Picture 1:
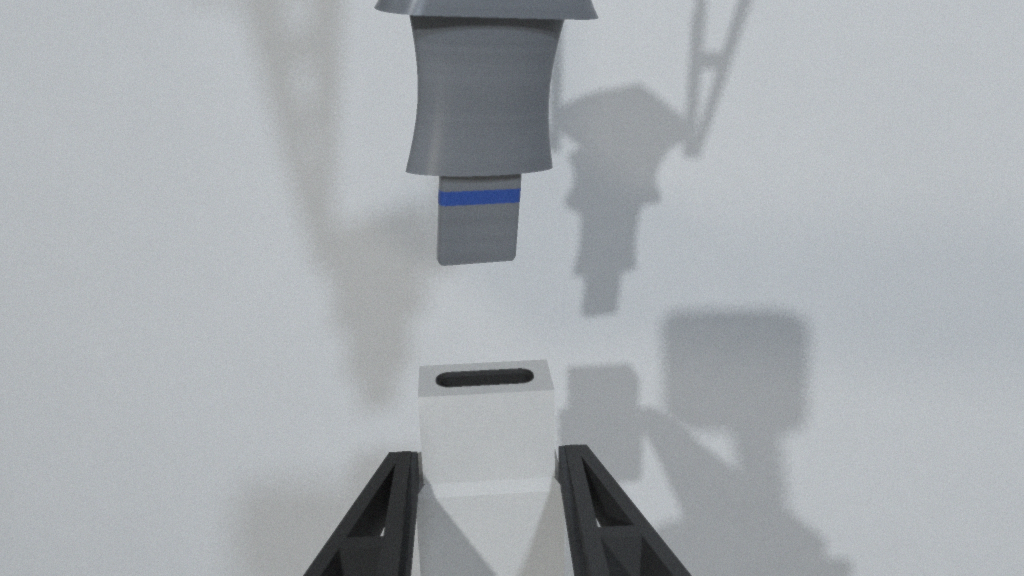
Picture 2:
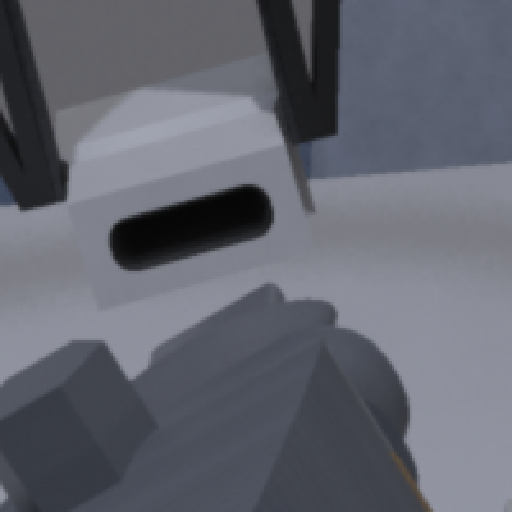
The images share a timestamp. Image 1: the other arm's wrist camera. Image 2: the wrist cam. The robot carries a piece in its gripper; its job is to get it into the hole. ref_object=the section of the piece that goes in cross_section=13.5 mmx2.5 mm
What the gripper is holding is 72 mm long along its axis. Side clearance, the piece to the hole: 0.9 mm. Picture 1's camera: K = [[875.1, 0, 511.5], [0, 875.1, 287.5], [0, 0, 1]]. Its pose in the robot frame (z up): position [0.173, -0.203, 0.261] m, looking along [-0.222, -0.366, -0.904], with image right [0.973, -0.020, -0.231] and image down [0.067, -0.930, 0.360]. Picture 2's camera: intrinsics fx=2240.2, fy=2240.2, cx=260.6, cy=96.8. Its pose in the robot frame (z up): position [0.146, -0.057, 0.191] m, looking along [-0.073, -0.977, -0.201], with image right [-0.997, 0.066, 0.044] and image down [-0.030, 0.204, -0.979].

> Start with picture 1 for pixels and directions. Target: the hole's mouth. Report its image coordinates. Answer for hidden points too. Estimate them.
(484, 377)
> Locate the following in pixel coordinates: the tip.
(476, 260)
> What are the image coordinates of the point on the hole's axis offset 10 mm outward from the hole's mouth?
(483, 323)
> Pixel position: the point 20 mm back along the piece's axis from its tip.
(482, 141)
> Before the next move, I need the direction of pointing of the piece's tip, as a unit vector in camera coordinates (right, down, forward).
[-0.06, 0.92, 0.39]
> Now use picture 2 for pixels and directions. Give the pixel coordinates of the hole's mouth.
(191, 228)
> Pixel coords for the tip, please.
(218, 326)
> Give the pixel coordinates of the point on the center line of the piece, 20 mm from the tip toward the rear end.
(207, 396)
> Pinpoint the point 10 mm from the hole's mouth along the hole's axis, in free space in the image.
(195, 255)
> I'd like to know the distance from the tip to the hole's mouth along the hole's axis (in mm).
20
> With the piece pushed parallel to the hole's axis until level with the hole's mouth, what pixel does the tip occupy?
(208, 266)
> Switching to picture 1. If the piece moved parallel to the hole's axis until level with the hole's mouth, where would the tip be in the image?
(480, 366)
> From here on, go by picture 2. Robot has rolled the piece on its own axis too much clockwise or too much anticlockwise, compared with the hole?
anticlockwise
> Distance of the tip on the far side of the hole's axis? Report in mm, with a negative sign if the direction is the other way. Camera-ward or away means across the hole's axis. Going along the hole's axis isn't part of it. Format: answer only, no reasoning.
4
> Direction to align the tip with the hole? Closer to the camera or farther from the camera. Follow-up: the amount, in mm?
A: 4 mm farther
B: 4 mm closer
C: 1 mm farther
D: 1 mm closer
B
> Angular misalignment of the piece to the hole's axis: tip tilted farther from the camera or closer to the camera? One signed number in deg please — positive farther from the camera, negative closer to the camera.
1
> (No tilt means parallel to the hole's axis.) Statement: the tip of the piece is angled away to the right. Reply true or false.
true
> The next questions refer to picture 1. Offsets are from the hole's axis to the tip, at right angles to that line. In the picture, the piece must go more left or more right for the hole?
More right
